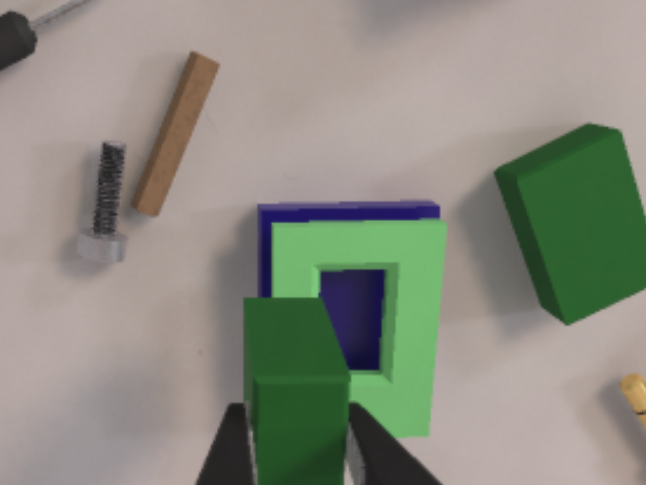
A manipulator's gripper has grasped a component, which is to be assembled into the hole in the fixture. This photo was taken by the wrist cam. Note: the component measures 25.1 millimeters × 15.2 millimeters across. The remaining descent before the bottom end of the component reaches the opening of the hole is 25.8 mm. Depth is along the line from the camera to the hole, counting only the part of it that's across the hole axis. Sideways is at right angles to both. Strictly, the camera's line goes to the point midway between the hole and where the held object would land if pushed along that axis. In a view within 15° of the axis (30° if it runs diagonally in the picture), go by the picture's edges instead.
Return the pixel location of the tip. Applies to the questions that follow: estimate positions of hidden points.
(280,355)
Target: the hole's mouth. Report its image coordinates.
(353,326)
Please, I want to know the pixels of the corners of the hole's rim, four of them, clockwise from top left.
(320,272), (390,271), (383,377), (317,379)
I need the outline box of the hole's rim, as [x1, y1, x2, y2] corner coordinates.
[317, 271, 390, 379]
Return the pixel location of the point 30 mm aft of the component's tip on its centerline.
(294,422)
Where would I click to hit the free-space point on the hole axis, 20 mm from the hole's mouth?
(372,356)
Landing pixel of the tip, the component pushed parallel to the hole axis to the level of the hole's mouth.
(267,317)
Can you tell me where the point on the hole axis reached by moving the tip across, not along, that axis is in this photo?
(378,365)
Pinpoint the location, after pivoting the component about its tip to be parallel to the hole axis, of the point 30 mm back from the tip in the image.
(301,415)
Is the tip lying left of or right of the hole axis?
left
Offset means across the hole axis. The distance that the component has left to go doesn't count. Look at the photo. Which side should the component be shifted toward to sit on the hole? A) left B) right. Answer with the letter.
B
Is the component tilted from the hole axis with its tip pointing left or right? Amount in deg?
right, 3.2°
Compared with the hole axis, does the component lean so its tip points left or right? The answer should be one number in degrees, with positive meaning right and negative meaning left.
3.2
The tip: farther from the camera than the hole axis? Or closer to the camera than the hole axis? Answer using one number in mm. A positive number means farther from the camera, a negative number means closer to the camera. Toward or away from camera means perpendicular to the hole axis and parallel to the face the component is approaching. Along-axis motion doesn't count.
-11.6
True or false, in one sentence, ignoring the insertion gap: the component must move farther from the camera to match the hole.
True, it must move farther from the camera.
